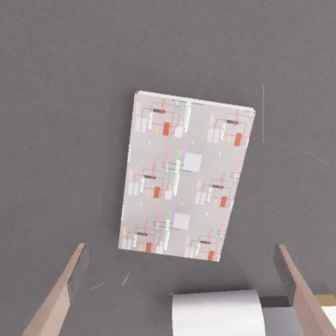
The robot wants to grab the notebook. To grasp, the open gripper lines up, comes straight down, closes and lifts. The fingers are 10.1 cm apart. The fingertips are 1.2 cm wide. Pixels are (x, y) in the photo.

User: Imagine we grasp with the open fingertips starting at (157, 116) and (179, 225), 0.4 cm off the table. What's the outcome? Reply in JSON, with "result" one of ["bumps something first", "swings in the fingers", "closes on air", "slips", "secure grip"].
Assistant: {"result": "bumps something first"}
